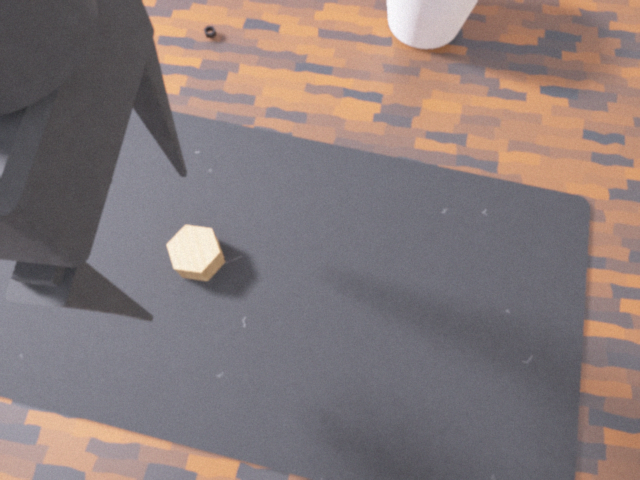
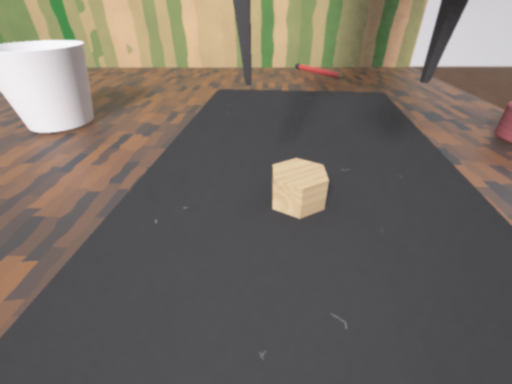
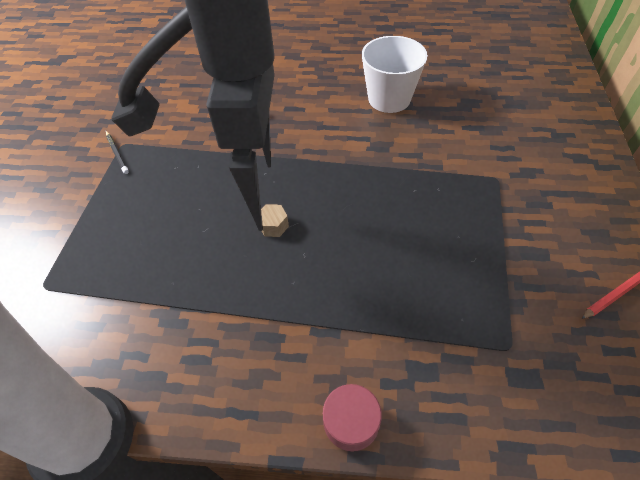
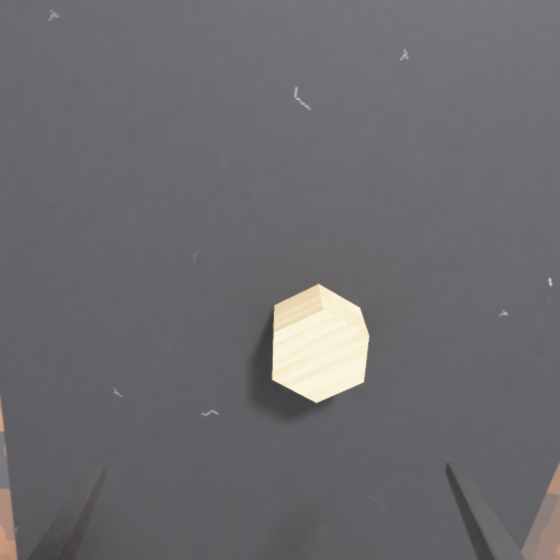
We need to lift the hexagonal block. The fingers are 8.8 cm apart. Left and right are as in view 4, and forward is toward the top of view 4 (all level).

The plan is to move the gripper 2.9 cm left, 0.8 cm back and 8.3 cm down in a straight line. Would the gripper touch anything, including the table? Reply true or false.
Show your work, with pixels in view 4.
Path of the gripper's tip: (276, 467) to (207, 338)
Height above the table: 7.4 cm to -0.8 cm
After 5.7 cm, a finger hits the hexagonal block at (354, 376).
Answer: true
